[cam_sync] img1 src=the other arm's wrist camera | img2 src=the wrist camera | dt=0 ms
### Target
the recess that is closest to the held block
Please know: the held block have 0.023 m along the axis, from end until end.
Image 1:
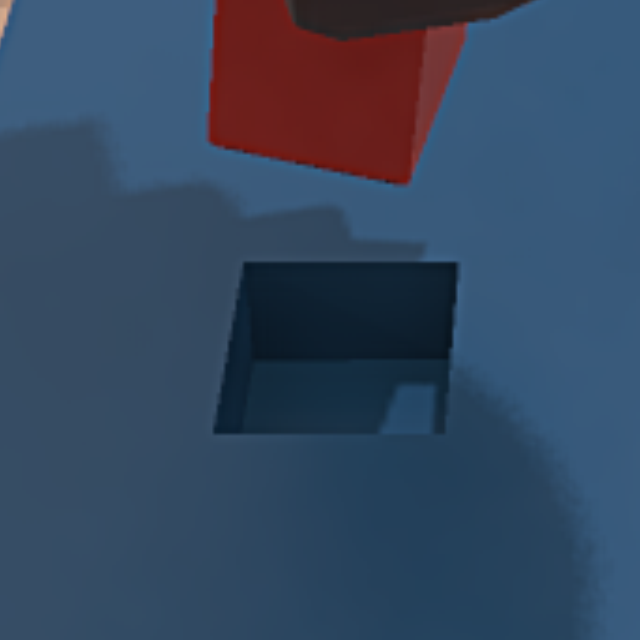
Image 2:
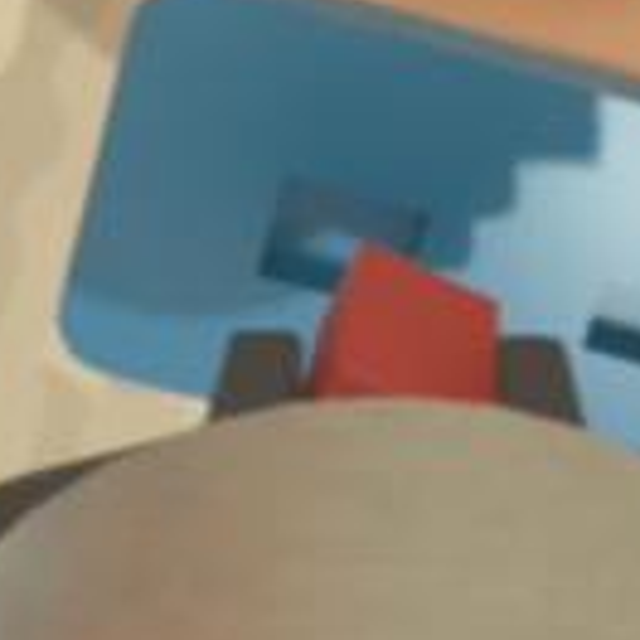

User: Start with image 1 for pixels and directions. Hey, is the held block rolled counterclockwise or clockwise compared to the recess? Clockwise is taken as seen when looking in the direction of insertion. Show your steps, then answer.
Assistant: Across its leading end, its midline runs from (251, 80) to (426, 116)
Matched to the recess, that would run from (249, 87) to (428, 109)
So it's rolled about 9° clockwise
So: clockwise

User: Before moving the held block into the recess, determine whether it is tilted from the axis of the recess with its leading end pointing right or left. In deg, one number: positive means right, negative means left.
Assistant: -8

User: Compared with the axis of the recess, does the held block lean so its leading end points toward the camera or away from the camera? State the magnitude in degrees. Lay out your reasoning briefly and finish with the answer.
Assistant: If it were straight, the held block would be seen about 60° from end-on
It's seen about 57° from end-on
Its tail end leans 60 - 57 = 3° toward the camera, so its leading end points away from the camera
So: away, 3 deg

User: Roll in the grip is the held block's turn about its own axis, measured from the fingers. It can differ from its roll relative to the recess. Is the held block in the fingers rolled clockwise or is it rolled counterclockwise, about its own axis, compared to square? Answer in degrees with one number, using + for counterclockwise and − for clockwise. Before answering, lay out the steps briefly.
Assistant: Across its leading end, its midline runs from (251, 80) to (426, 116)
Square in the fingers, that would run from (250, 100) to (426, 96)
So it's rolled about 24° clockwise
So: -24

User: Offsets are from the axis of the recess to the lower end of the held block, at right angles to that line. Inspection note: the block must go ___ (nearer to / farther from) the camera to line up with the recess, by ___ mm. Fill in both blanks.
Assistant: Nearer to, 8.2 mm

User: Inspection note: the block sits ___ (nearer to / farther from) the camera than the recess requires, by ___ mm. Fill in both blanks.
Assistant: Farther from, 8.2 mm
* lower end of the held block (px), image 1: (339, 98)
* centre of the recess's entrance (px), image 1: (340, 345)
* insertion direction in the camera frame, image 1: [0.03, 0.75, 0.66]
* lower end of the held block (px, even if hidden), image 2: (408, 309)
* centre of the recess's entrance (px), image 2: (342, 245)
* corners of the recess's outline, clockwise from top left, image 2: (285, 173), (429, 213), (397, 314), (255, 275)
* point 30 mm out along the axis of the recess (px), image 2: (325, 370)
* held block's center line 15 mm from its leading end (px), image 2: (397, 396)
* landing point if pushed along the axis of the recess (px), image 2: (408, 264)
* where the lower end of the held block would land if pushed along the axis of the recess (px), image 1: (352, 268)

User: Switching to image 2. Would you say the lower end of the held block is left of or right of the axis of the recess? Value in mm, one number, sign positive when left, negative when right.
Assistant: -8.0

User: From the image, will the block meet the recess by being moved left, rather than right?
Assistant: Yes
